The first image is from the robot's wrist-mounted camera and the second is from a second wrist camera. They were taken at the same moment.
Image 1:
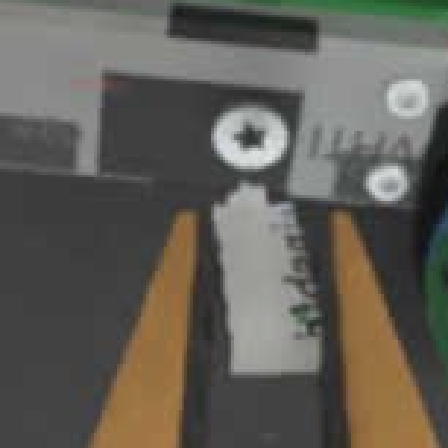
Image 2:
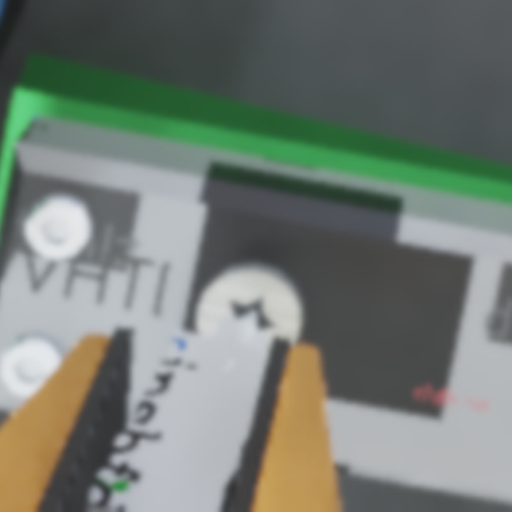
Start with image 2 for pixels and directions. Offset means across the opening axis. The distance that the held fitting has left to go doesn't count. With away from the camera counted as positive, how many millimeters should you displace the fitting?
3 mm
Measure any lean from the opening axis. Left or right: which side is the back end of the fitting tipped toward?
Left
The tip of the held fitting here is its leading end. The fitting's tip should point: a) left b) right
a
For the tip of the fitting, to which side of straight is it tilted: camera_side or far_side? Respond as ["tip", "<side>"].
["tip", "camera_side"]
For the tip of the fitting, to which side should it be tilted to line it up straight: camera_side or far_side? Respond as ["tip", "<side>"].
["tip", "far_side"]
